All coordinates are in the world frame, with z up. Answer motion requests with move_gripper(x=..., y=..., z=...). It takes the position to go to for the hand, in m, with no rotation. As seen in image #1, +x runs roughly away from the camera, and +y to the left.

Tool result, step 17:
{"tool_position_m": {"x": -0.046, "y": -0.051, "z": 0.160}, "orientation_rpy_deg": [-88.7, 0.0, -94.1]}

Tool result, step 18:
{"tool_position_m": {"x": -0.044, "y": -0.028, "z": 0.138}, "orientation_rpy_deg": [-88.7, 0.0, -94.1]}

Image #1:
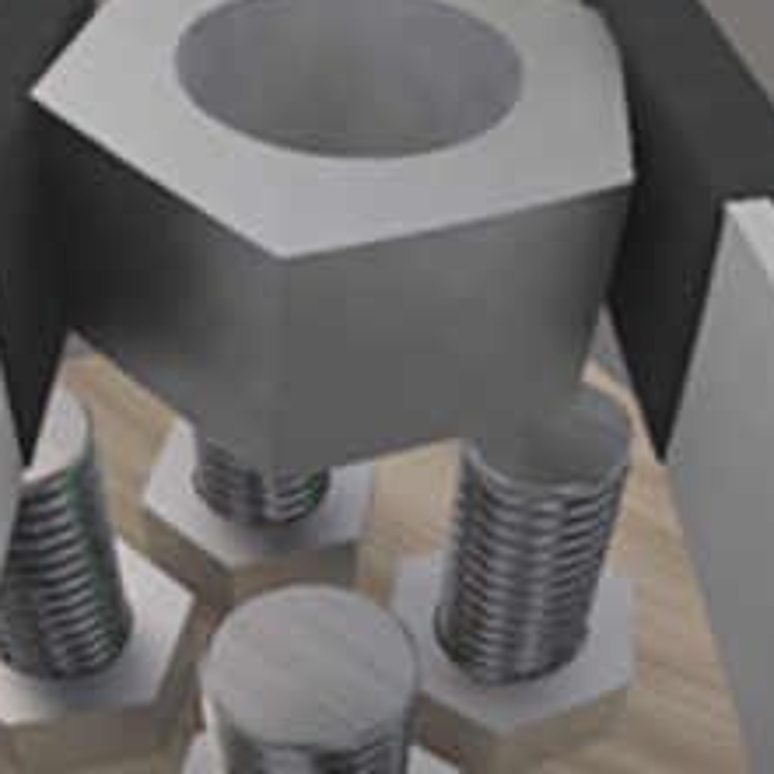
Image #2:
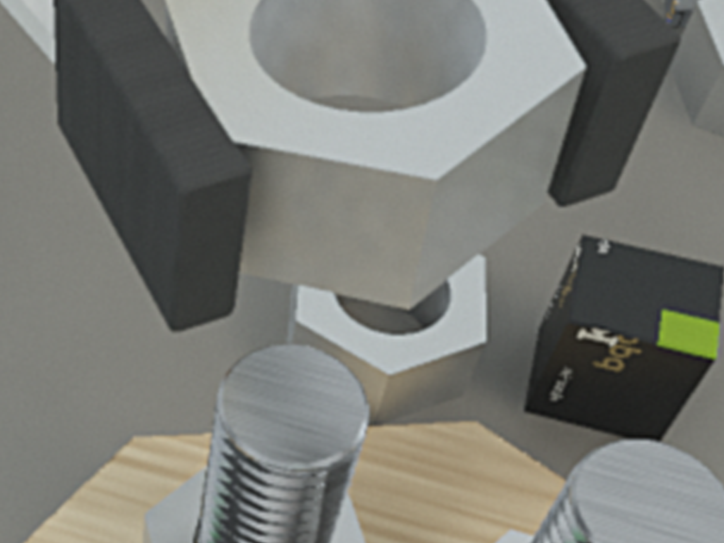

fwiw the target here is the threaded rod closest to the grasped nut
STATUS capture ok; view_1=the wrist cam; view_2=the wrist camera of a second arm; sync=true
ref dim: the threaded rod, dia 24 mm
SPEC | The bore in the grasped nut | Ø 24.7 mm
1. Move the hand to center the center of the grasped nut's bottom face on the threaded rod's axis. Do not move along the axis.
move_gripper(x=-0.047, y=-0.026, z=0.138)

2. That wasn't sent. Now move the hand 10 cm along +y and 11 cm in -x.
move_gripper(x=-0.154, y=0.072, z=0.138)
